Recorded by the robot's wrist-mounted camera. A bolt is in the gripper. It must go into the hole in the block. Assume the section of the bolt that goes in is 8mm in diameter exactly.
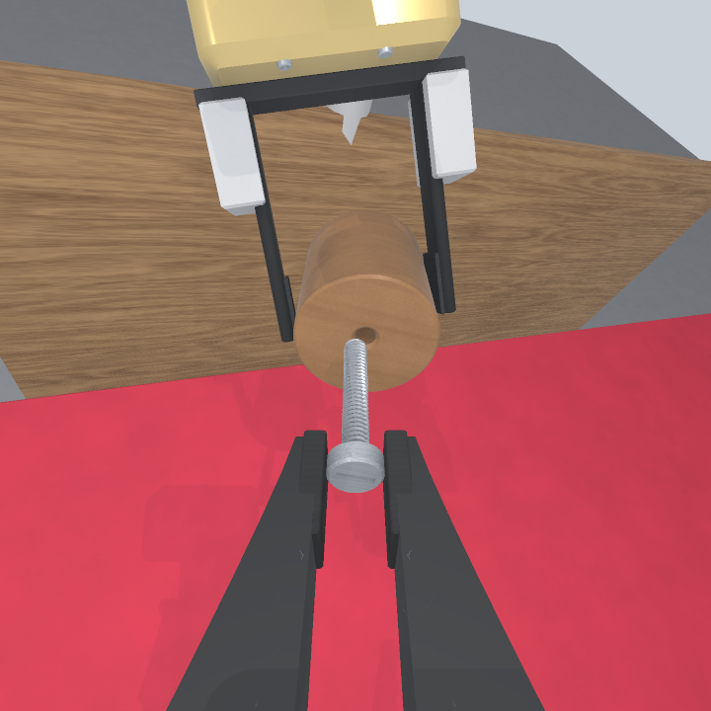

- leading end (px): (355, 346)
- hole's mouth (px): (365, 338)
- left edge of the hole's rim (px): (354, 338)
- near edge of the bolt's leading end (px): (355, 338)
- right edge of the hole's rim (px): (376, 338)
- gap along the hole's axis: 12 mm

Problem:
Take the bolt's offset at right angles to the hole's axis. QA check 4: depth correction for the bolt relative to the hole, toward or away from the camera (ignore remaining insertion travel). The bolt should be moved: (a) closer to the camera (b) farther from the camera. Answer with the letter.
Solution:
b

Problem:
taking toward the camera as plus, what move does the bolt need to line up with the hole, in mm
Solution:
-5 mm
